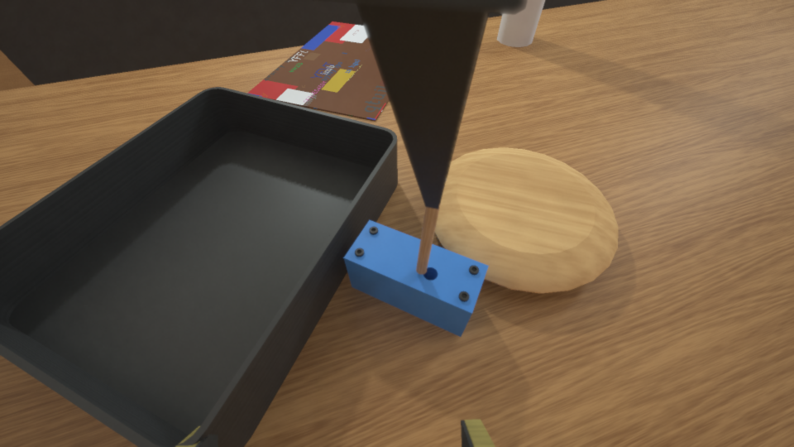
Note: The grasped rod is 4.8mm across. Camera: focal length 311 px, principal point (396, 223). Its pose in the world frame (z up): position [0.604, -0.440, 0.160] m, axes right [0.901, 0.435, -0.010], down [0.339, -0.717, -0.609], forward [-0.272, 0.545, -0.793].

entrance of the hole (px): (430, 273)
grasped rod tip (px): (421, 270)
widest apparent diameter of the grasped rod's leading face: 11 px
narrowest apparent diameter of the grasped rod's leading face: 9 px
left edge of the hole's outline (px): (423, 272)
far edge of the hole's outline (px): (431, 267)
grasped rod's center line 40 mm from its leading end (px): (431, 214)
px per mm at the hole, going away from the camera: 1.9
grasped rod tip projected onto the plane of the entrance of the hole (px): (421, 271)
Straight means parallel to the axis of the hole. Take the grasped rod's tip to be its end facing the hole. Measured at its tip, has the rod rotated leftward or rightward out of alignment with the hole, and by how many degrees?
Leftward, 2°
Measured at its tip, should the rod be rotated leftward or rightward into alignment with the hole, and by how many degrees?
Rightward, 2°
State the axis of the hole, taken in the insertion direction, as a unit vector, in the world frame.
[0.00, 0.00, -1.00]
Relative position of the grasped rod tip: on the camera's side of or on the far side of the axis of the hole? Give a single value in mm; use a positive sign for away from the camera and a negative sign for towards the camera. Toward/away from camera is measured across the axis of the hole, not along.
0.5
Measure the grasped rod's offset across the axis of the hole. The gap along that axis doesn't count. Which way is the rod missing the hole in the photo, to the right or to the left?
It's missing it to the left.
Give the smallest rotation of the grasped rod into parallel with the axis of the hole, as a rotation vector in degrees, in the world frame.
[1, -2, 0]
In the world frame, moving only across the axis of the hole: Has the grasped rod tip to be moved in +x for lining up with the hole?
yes
